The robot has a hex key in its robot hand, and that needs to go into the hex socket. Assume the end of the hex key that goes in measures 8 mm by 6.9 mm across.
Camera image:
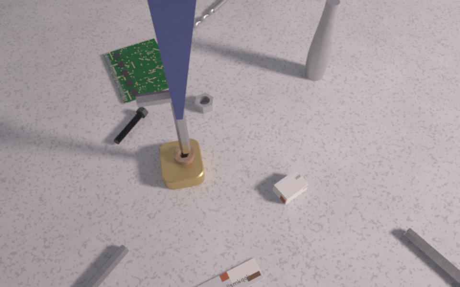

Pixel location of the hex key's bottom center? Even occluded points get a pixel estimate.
(185, 150)

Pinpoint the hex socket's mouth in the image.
(183, 153)

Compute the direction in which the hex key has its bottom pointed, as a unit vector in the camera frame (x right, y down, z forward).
[-0.02, 0.52, 0.85]

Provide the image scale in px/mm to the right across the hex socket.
1.3

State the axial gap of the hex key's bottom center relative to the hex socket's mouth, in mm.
7.0

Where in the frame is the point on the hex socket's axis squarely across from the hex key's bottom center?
(182, 148)

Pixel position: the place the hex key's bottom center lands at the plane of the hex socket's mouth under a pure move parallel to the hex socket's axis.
(186, 154)

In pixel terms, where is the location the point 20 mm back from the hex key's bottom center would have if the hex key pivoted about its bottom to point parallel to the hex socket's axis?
(182, 135)

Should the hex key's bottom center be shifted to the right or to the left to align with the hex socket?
Left

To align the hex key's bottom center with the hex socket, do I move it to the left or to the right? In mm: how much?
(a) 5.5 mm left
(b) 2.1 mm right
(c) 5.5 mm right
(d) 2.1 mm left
d

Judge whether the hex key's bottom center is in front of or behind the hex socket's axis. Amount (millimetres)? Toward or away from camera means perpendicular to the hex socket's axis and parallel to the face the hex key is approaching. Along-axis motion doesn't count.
1.9 mm in front

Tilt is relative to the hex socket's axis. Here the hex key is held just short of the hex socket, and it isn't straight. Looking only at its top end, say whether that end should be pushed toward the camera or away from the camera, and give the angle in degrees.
Away from the camera, 3°

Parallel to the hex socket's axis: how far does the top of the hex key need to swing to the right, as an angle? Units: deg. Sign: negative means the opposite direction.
0

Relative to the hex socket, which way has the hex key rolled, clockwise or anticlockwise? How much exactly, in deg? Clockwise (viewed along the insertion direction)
Unclear from this view: probably between 9° clockwise and 19° anticlockwise. I'd look again from closer, or from another side.
